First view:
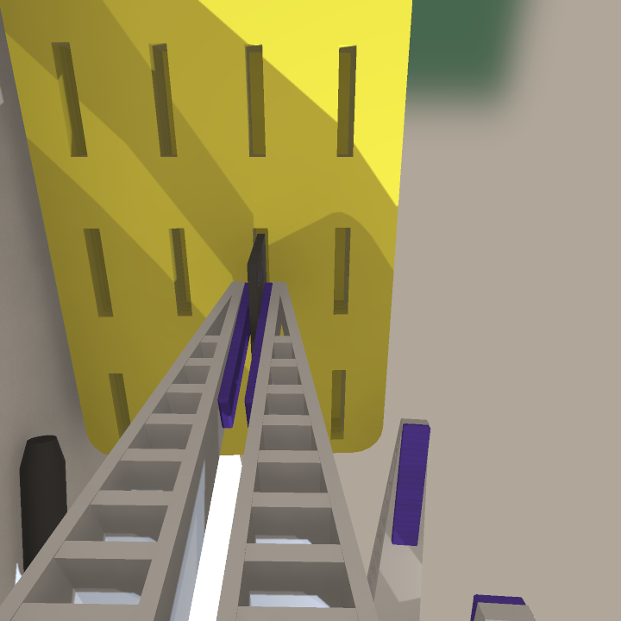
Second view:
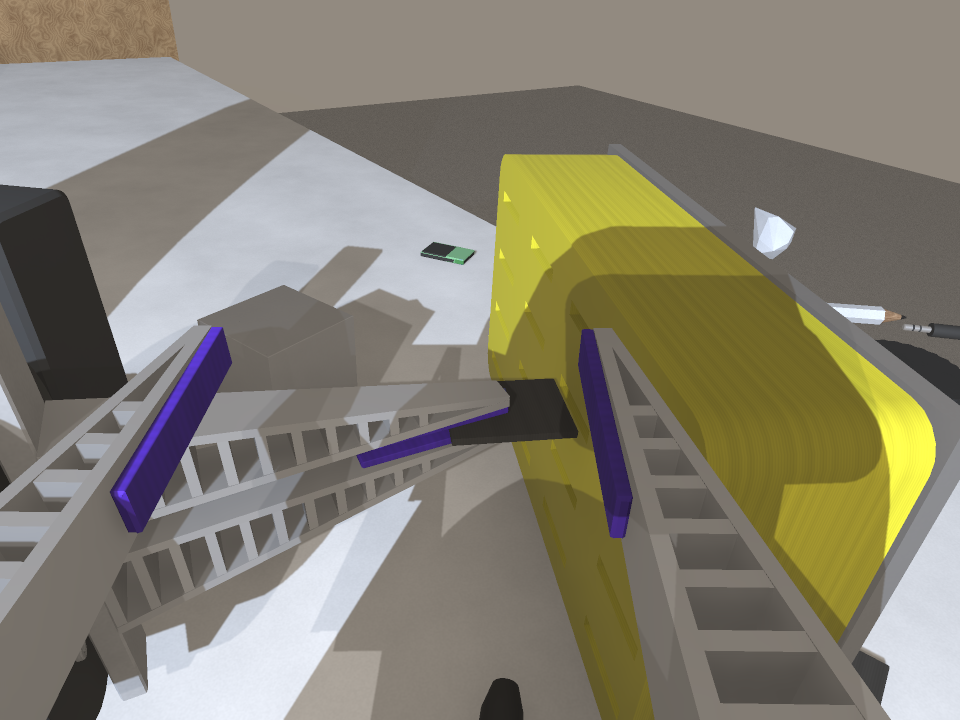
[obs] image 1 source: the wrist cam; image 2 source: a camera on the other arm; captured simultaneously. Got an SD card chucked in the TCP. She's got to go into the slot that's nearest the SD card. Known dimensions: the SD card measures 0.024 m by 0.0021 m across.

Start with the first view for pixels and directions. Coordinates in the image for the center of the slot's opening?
[261, 273]
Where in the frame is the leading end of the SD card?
[262, 275]
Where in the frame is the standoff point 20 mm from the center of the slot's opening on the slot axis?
[256, 296]
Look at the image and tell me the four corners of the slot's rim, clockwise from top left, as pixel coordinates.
[252, 227], [267, 227], [270, 315], [256, 315]
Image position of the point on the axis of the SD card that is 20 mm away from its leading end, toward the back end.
[257, 299]
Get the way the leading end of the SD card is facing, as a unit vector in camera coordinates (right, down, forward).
[-0.04, -0.36, 0.93]
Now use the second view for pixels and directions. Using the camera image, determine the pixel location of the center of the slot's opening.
[573, 407]
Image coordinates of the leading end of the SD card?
[565, 406]
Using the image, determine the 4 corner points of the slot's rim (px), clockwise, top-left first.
[561, 373], [589, 431], [586, 444], [559, 386]
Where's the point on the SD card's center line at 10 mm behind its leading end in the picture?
[528, 408]
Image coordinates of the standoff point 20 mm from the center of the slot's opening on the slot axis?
[500, 411]
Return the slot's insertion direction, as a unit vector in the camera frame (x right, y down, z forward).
[0.99, -0.05, 0.16]
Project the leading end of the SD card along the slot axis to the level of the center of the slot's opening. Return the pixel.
[573, 405]
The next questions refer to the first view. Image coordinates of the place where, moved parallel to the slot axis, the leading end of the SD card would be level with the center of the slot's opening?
[263, 272]
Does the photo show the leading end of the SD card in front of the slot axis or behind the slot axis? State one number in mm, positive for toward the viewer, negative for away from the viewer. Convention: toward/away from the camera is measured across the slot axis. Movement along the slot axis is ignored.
0
